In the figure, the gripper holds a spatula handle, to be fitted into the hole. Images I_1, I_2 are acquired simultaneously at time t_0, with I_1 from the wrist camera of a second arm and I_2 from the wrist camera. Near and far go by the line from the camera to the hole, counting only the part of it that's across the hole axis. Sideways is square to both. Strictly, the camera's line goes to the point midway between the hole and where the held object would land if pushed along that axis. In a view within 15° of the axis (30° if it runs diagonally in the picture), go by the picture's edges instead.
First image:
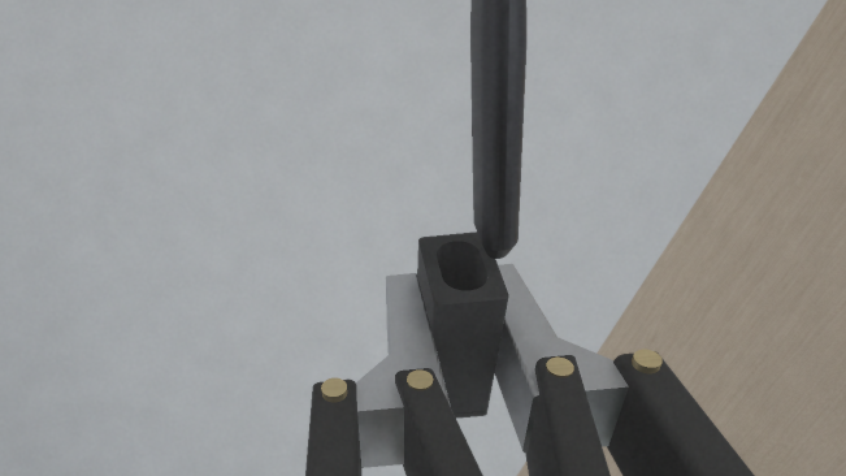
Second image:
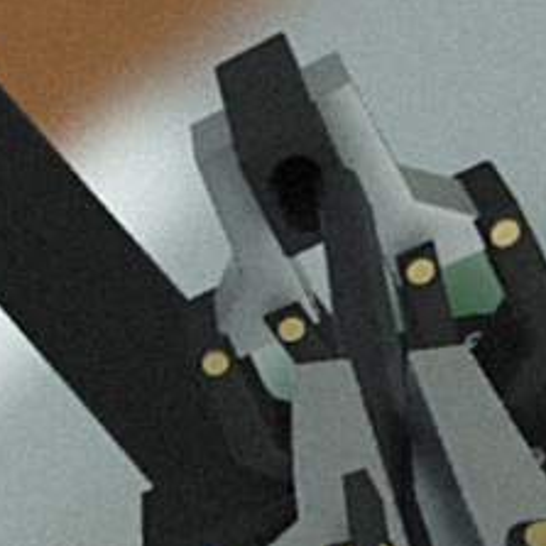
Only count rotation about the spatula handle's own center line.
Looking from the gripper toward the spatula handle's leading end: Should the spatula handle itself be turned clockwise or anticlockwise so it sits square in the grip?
clockwise

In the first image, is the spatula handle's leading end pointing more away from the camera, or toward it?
away

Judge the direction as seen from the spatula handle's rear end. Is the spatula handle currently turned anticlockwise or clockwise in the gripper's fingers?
anticlockwise

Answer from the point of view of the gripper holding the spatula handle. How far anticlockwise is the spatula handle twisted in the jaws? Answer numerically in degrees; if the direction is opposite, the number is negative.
22

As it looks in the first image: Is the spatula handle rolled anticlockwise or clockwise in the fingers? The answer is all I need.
anticlockwise
